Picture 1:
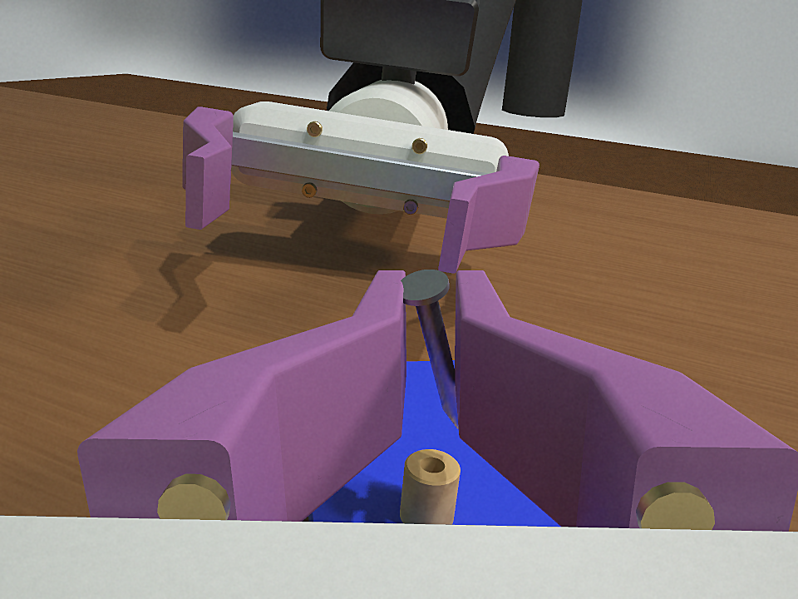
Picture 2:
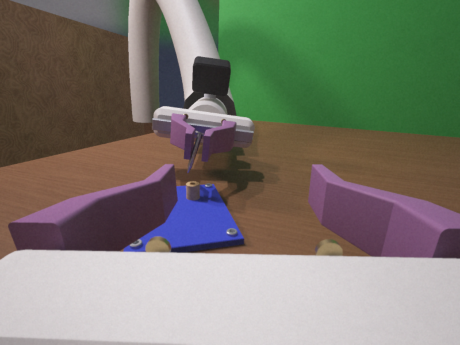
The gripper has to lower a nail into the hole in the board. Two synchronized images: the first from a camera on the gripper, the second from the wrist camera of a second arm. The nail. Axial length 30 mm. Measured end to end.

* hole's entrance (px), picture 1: [432, 465]
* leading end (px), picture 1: [458, 427]
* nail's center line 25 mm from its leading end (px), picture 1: [428, 310]
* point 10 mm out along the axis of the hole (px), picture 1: [438, 416]
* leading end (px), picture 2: [187, 173]
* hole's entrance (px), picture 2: [192, 183]
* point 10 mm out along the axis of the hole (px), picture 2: [192, 170]
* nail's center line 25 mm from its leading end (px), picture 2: [198, 139]
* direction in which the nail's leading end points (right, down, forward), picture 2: [-0.32, 0.94, 0.10]
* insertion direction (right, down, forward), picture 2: [-0.04, 0.94, 0.32]
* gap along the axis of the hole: 8 mm
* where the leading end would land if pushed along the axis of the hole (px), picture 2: [187, 183]
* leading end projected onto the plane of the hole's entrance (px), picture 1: [452, 466]
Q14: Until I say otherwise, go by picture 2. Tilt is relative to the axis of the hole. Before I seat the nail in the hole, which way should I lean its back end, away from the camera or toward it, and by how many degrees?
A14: Toward the camera, by 10.0 degrees.
